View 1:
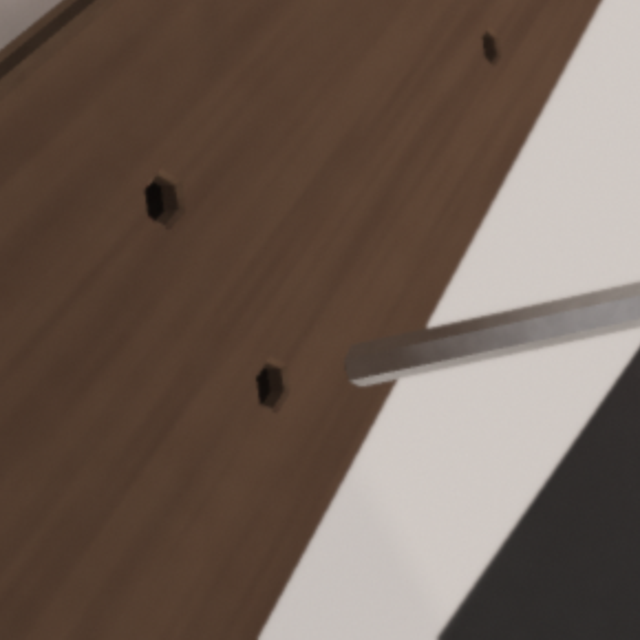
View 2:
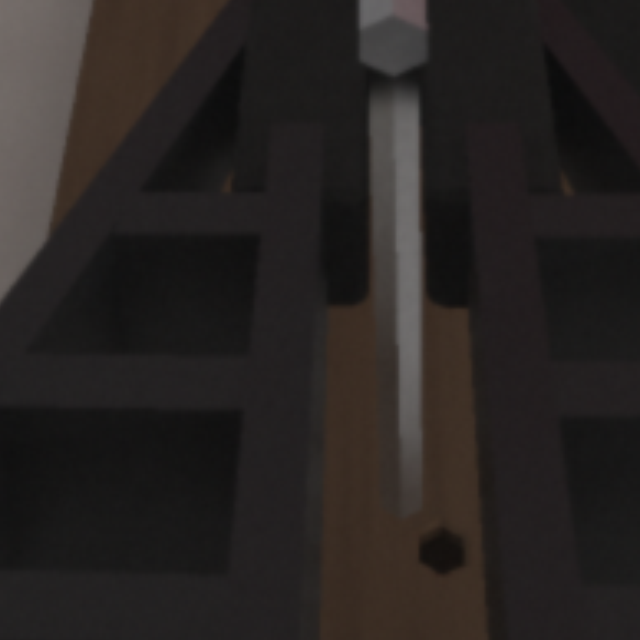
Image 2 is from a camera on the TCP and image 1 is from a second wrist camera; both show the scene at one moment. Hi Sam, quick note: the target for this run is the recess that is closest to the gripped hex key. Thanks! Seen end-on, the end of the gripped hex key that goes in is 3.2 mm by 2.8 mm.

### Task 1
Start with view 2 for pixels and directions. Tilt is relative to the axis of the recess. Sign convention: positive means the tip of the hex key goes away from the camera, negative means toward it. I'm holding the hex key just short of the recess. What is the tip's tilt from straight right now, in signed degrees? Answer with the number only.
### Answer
-7
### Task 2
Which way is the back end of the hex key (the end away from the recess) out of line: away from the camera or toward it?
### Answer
Away from the camera
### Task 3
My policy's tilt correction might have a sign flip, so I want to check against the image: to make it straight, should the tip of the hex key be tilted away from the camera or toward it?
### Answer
The tip should be tilted away from the camera.
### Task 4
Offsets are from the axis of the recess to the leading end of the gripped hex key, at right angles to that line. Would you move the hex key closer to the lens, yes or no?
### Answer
No
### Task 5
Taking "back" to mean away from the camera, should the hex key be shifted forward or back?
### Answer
back
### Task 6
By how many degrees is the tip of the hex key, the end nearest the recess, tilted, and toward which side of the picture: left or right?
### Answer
4° to the right
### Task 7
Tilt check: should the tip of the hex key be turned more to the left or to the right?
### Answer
left
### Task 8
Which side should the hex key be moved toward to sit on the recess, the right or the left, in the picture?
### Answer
right
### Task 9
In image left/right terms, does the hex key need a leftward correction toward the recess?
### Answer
No
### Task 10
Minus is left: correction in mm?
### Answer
3.1 mm
